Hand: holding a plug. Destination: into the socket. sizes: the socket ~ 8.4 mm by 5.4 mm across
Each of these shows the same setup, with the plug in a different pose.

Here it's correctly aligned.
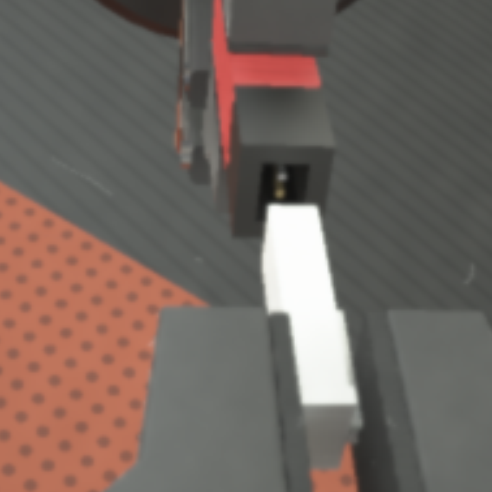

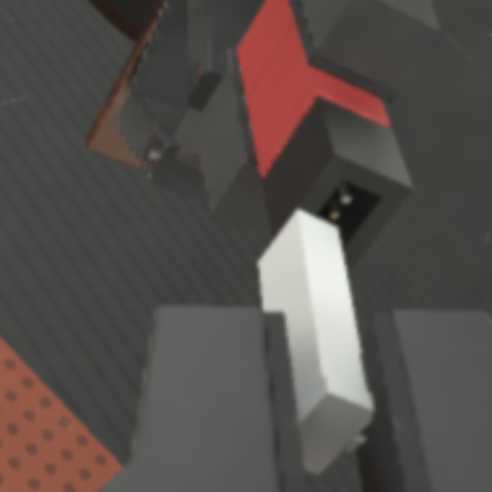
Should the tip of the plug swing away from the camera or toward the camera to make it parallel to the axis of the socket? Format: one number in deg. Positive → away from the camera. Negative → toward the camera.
-2
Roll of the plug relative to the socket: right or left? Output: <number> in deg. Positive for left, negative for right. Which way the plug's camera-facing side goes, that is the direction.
-2
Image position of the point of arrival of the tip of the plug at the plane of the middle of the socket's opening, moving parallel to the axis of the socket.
(293, 223)

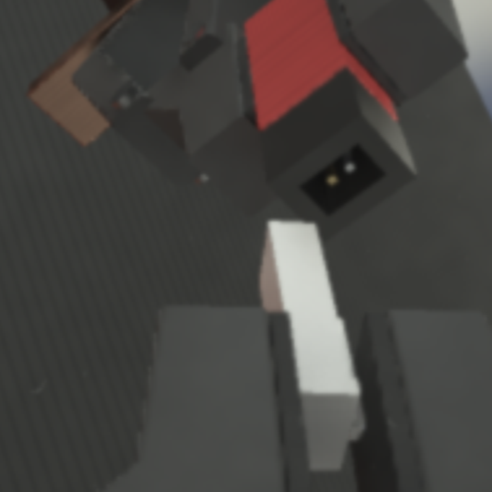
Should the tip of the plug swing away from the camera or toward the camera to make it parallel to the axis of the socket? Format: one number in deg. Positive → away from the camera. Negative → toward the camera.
0
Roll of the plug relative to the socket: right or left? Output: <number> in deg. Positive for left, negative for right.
43
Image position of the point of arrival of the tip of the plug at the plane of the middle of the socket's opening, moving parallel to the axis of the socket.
(282, 223)

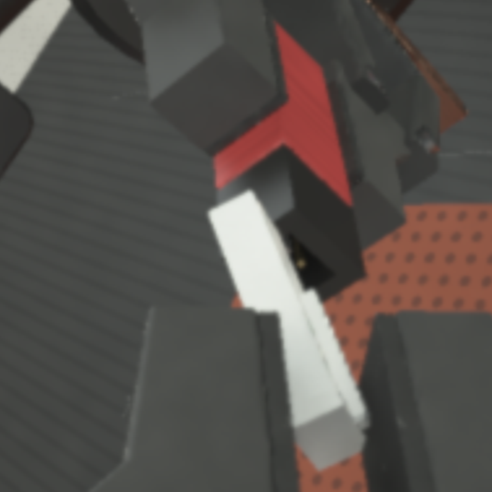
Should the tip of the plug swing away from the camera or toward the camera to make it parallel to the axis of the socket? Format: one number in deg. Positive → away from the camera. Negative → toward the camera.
9
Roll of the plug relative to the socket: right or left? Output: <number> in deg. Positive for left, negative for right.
-17
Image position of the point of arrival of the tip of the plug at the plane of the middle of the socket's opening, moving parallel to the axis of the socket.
(242, 213)
